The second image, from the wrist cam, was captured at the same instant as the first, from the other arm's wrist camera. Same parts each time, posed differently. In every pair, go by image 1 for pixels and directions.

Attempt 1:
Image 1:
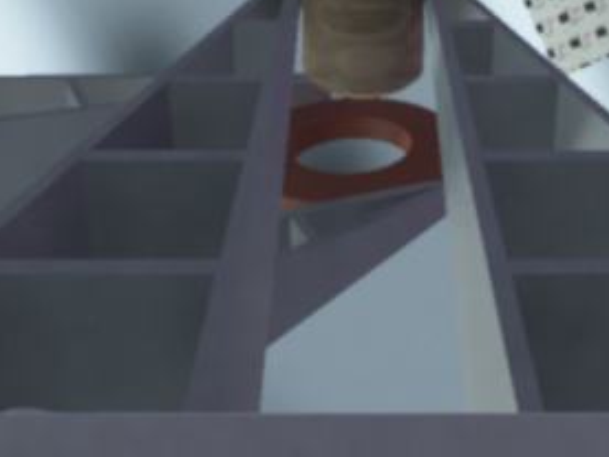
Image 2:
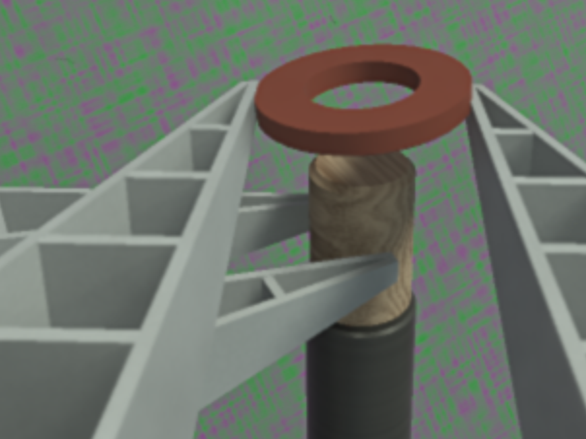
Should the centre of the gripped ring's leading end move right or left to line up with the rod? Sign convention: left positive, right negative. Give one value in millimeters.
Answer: -2.2
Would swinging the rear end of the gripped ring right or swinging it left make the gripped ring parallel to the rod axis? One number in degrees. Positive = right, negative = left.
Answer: -2.5
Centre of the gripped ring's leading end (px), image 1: (349, 143)
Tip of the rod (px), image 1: (363, 72)
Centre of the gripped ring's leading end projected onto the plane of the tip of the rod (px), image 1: (349, 75)
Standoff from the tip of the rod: 12.1 mm

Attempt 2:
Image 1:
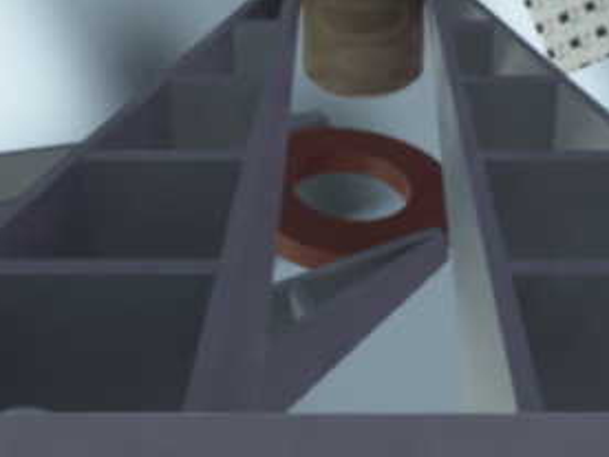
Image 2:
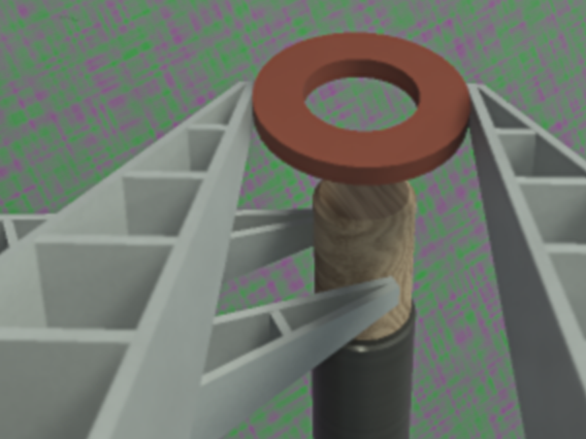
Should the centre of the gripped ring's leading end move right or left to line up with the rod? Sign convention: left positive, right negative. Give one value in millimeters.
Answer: -2.0
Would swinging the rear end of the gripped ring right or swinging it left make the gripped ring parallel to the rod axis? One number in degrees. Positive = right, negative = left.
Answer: 6.6
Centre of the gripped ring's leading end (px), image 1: (350, 183)
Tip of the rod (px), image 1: (363, 72)
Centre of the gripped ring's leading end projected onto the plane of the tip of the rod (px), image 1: (350, 79)
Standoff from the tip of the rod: 18.9 mm

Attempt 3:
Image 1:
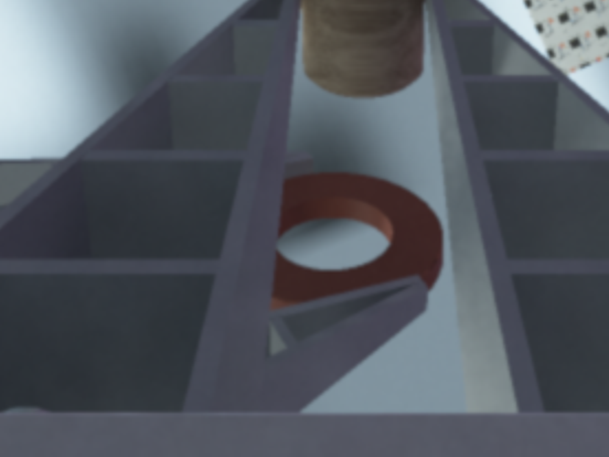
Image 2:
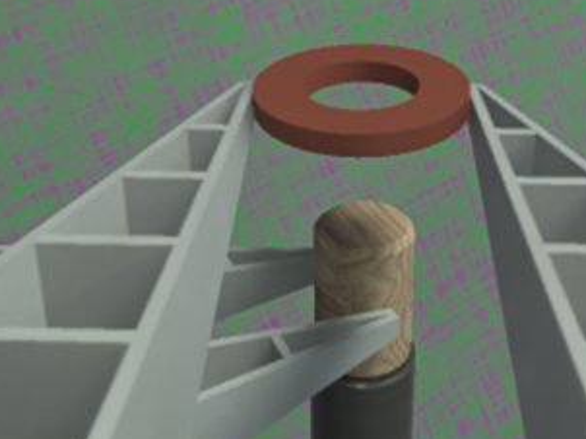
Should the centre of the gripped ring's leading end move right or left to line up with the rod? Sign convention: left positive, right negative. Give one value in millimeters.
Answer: -5.1
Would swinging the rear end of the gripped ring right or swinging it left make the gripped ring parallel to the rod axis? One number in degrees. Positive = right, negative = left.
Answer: 0.2
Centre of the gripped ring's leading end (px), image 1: (332, 231)
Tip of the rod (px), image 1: (363, 72)
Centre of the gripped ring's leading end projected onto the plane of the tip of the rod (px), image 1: (330, 83)
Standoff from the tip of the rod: 26.8 mm

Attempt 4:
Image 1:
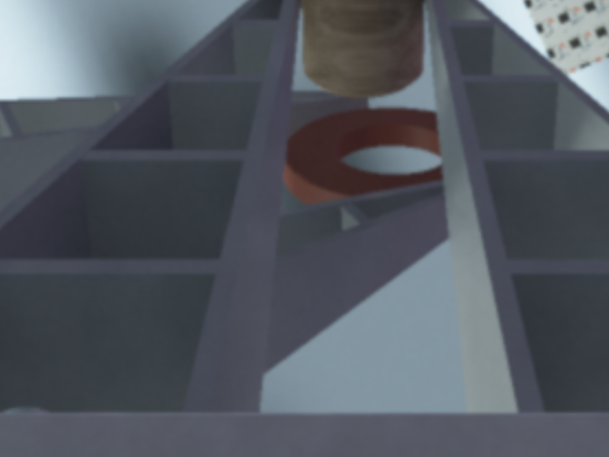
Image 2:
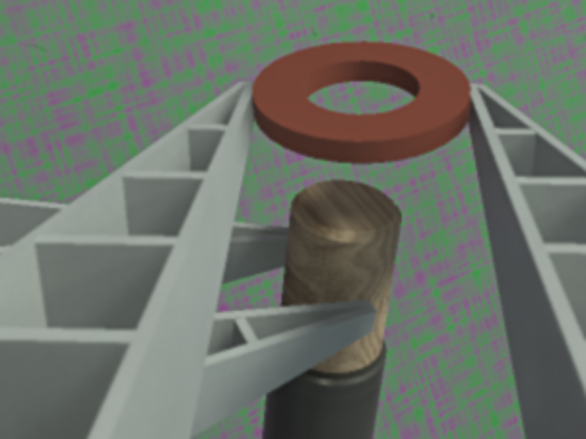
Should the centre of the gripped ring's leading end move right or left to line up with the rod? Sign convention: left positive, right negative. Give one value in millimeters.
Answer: 4.8
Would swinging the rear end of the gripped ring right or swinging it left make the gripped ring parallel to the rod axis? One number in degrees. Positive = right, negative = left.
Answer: -0.3
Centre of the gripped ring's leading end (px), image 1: (393, 147)
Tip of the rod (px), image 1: (363, 72)
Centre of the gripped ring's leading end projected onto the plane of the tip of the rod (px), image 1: (394, 63)
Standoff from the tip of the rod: 15.5 mm
